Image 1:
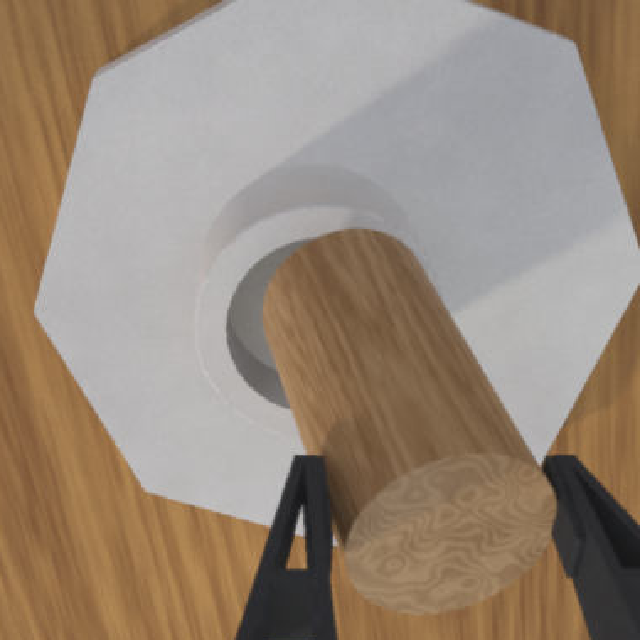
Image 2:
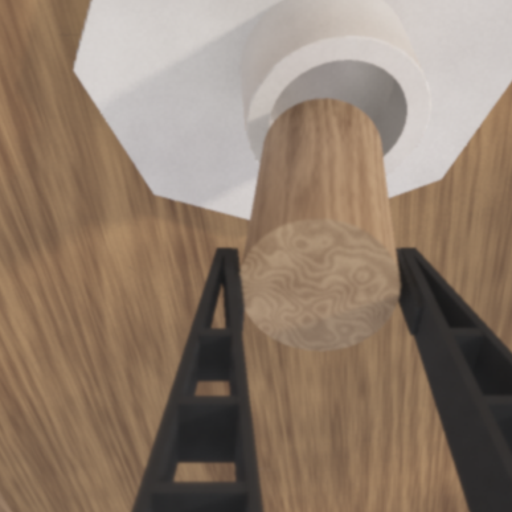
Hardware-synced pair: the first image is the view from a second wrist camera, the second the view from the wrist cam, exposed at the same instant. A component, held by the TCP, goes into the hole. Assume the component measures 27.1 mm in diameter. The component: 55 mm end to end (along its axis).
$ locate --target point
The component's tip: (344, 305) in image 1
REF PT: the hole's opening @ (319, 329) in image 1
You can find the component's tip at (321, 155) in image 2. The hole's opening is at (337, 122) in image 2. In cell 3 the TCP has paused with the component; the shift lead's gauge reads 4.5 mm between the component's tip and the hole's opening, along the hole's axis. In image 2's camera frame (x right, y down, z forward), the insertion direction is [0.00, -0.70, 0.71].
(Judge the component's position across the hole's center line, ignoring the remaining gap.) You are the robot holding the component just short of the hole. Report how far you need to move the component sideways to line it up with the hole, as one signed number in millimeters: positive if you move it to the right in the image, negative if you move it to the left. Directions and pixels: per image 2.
+5.3 mm

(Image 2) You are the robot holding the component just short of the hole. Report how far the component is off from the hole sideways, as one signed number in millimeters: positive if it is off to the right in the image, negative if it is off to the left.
-5.3 mm

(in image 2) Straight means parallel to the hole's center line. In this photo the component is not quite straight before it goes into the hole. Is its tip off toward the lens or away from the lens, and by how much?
Away from the lens, 13.2°

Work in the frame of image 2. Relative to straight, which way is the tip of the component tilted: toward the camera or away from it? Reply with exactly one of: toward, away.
away

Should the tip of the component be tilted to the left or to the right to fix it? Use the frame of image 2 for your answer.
The tip should be tilted to the left.

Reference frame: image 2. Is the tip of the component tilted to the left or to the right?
The tip is tilted to the right.

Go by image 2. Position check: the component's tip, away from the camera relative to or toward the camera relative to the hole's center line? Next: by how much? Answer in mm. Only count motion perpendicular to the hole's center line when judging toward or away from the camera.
4.4 mm away

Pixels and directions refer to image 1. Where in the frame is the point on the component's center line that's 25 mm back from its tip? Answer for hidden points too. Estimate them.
(385, 396)

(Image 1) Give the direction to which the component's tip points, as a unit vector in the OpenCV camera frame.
[-0.17, -0.66, 0.74]

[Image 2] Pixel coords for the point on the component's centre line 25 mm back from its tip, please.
(319, 205)

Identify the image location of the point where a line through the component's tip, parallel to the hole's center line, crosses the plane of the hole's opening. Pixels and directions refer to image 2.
(318, 143)

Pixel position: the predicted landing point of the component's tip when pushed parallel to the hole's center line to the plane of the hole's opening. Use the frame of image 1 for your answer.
(342, 295)

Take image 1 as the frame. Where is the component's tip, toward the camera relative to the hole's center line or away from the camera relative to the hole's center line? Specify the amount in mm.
4.8 mm toward
